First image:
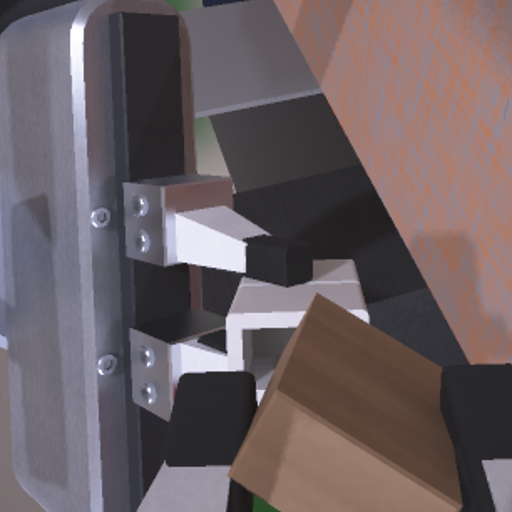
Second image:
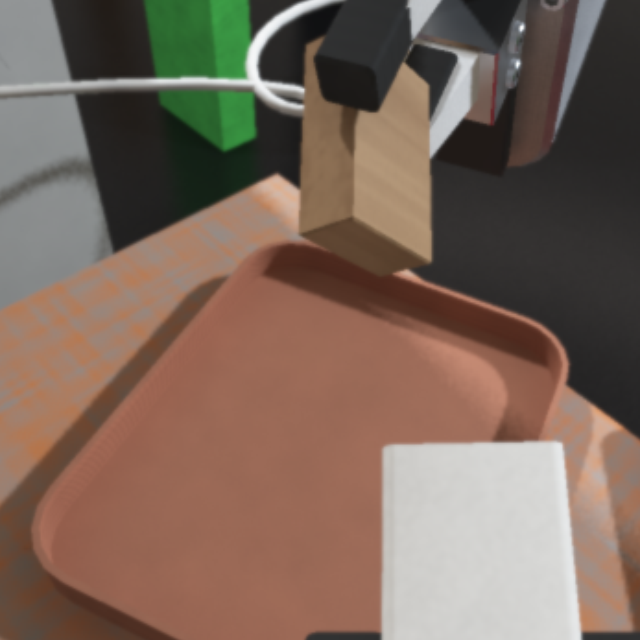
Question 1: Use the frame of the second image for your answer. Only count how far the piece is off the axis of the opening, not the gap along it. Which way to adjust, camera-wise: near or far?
Near.
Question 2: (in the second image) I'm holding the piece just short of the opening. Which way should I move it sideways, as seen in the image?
Right.
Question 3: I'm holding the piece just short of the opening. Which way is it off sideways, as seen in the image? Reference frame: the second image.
Left.
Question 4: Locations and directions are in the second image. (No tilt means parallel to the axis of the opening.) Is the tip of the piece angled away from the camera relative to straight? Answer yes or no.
yes
